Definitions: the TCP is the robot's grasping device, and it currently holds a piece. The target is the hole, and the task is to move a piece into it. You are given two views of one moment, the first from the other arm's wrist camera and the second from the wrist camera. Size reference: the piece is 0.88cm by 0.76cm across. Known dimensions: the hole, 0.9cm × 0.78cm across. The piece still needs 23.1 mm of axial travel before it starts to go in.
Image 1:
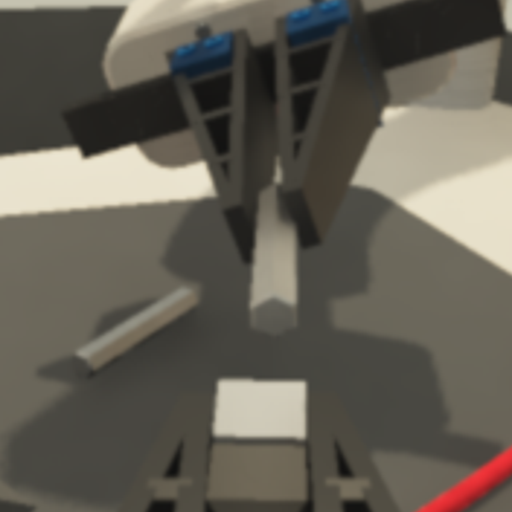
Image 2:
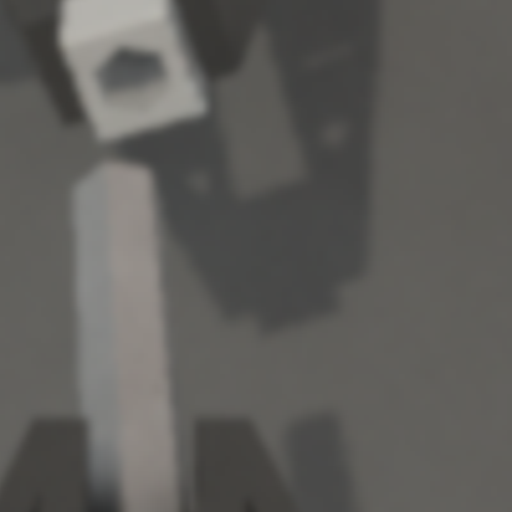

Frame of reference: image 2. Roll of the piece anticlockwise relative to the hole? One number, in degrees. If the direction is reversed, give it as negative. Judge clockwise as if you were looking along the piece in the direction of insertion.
-3
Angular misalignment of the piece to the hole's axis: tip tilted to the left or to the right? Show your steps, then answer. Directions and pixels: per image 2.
Tip at (117, 190)
30 mm back along its center line: (132, 431)
If it were straight, that would be at (113, 392)
The difference has a component of 19.6 px to the right
At about 12.07 px/mm, that's 19.6 / 12.07 = 1.6 mm
Its tail end leans asin(1.6 / 30) = 3° that way, so its tip points to the left
Final answer: Left
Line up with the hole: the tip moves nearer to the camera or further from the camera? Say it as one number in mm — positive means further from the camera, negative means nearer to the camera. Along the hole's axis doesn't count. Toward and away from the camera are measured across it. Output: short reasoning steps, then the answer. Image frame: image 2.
Image 2: tip at (117, 190), hole at (133, 79)
Image 1: tip at (273, 316), hole at (261, 415)
Let g be the gap along the axis, d the offset away from image 2's camera, and s the offset to the right in image 2
s ≈ -1.5 mm
In image 2 it looks 10.9 mm out along the axis: 0.49 g + 0.87 d + 0.01 s = 10.9
In image 1 it looks 16.1 mm out along the axis: 0.67 g - 0.69 d - 0.27 s = 16.1
Solving: g = 23.0 mm, d = -0.4 mm
Final answer: 0.4
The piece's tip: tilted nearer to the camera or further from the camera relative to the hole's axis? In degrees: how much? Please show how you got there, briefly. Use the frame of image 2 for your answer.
Tip at (117, 190)
30 mm back along its center line: (132, 431)
If it were straight, that would be at (113, 392)
The difference has a component of 41.0 px further from the camera
At about 9.65 px/mm, that's 41.0 / 9.65 = 4.2 mm
Its tail end leans asin(4.2 / 30) = 8° that way, so its tip points nearer to the camera
Final answer: Nearer, 8°
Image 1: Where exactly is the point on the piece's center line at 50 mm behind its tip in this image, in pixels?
(277, 209)
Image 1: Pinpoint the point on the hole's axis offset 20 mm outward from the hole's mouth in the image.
(265, 332)
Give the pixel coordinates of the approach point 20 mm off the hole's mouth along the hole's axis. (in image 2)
(132, 177)
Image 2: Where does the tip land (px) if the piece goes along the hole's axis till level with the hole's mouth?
(119, 76)
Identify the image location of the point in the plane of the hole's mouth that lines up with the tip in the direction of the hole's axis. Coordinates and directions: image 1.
(270, 411)
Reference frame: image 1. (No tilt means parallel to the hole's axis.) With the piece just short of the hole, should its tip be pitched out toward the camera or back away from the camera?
Back away from the camera
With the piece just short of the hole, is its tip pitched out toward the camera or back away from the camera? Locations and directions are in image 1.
Out toward the camera
